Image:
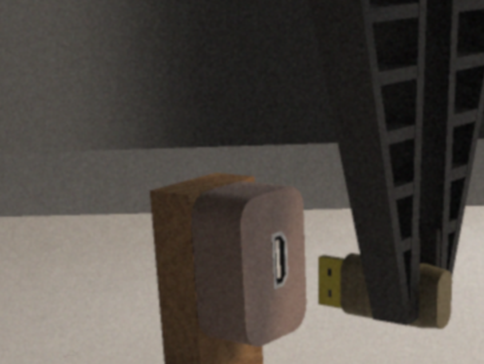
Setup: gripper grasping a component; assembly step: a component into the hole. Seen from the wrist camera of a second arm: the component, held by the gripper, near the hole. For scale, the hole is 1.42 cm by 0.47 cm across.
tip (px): (322, 278)
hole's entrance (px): (280, 259)
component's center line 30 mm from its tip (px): (412, 294)
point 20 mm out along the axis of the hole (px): (336, 268)
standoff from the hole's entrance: 15.0 mm
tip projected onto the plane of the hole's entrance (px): (280, 272)
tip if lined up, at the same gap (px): (321, 265)

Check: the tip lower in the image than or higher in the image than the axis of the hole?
lower

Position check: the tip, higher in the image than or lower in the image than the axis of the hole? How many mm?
lower, 3.7 mm

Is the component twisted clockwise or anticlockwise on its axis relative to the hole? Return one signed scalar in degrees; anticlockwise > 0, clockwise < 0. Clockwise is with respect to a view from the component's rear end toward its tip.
-1

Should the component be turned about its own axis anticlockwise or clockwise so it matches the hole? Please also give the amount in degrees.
anticlockwise, 1°

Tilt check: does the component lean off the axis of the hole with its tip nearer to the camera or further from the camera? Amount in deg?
0°
